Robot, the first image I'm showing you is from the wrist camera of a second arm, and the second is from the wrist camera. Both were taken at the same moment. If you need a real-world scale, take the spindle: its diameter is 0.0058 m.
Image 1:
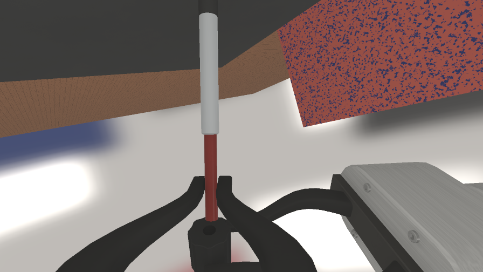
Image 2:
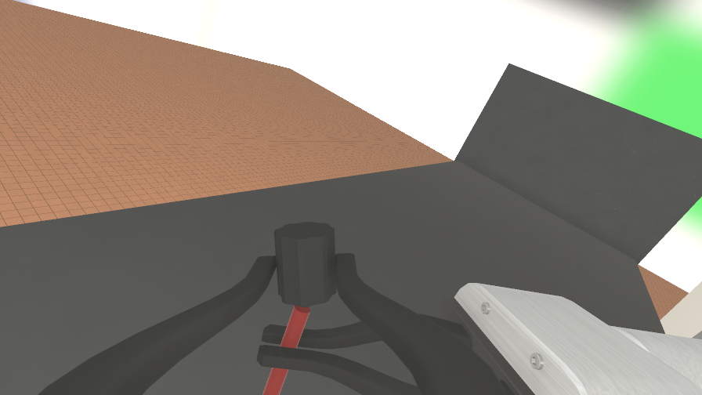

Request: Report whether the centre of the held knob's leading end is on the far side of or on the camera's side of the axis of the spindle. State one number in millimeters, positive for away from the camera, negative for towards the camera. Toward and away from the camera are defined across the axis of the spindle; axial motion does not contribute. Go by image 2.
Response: +1.2
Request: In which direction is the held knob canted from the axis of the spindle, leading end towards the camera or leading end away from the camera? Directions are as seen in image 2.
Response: Away
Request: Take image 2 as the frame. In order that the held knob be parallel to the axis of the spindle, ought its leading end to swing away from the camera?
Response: No
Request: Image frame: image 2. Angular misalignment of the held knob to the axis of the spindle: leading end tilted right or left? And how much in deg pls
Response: 21° right
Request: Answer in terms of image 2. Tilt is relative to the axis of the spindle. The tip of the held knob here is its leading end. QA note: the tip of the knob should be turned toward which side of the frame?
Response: Left
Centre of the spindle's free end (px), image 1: (211, 218)
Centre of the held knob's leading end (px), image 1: (209, 230)
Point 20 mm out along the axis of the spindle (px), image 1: (212, 260)
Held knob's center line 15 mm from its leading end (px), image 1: (210, 252)
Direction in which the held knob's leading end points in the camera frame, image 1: [0.00, -0.91, -0.41]
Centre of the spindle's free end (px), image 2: (302, 308)
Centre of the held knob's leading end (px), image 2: (307, 292)
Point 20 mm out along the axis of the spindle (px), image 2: (321, 255)
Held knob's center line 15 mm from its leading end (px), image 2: (305, 251)
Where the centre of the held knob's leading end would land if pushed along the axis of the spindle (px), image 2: (302, 306)
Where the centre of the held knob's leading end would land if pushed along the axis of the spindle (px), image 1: (209, 218)
